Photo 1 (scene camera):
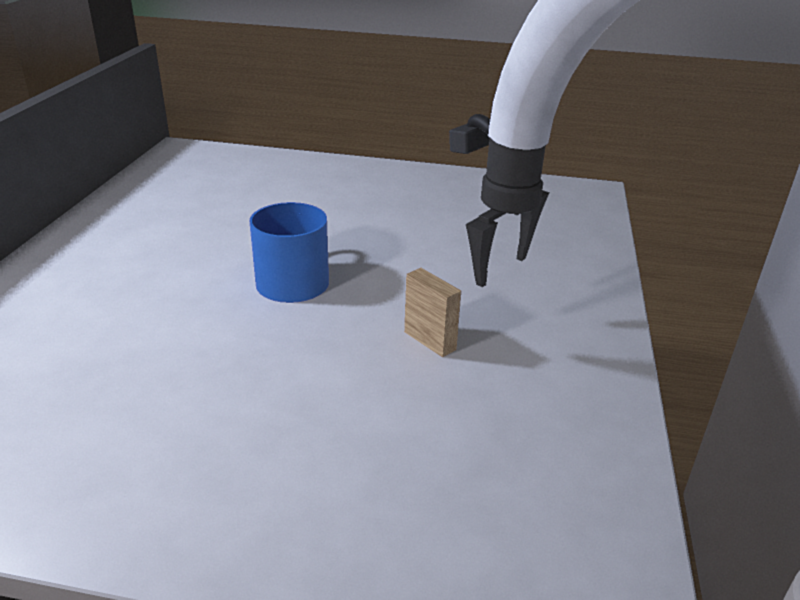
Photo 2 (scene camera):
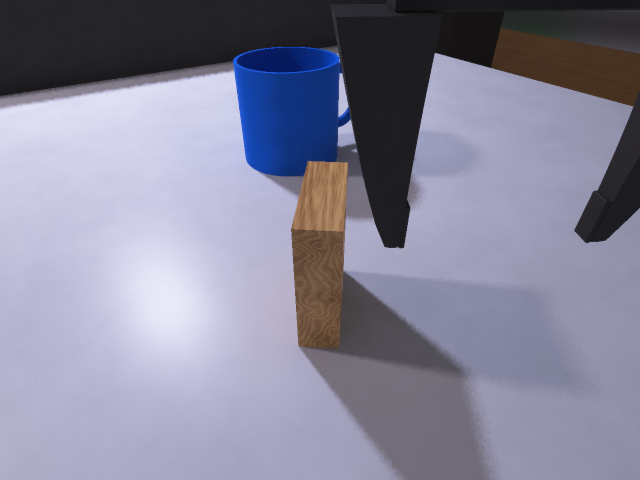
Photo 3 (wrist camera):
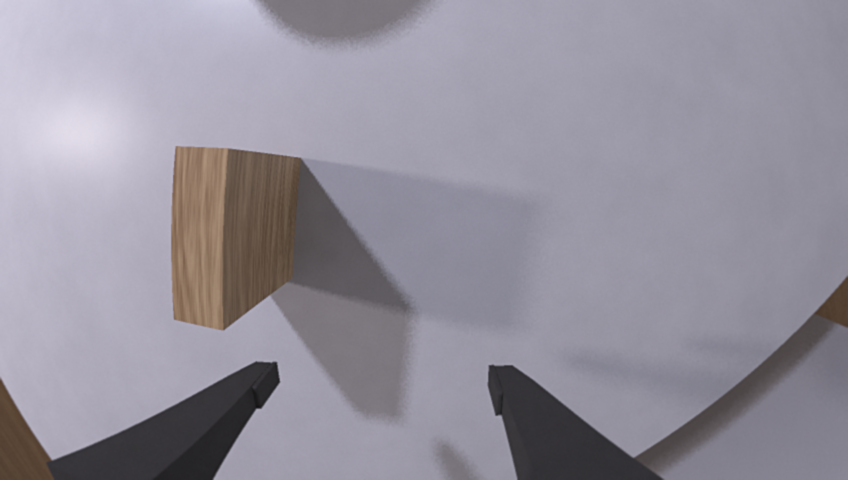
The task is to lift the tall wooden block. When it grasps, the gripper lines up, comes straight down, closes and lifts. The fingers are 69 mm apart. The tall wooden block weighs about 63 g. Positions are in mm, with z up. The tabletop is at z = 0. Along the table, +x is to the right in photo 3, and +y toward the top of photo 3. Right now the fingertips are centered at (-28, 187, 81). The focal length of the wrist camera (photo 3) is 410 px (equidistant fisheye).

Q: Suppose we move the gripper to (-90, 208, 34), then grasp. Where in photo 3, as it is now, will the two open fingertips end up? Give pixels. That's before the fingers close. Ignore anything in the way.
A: (192, 275) and (329, 276)

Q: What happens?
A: It's held firmly, and lifts cleanly.
